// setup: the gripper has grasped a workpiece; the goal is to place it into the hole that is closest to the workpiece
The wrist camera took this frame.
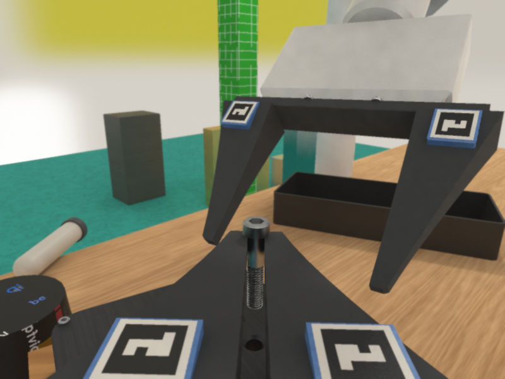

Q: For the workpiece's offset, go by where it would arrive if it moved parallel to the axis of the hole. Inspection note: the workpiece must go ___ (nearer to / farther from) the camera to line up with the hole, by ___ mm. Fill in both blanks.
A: Farther from, 1.6 mm

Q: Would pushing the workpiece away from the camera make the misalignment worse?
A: No

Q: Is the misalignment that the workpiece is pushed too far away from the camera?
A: No
